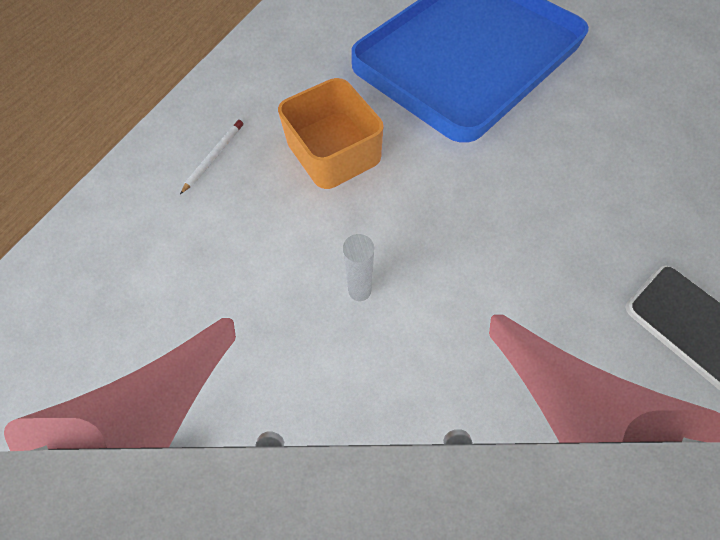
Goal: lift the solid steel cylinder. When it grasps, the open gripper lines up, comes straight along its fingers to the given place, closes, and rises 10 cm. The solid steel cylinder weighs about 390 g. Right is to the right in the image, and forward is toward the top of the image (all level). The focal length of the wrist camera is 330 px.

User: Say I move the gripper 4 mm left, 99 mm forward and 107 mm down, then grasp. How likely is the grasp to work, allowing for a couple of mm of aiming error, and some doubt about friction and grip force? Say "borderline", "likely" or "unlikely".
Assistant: borderline

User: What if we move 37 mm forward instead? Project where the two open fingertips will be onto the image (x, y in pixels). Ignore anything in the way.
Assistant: (246, 247) and (477, 243)

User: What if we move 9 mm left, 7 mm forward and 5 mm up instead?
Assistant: (209, 308) and (468, 305)
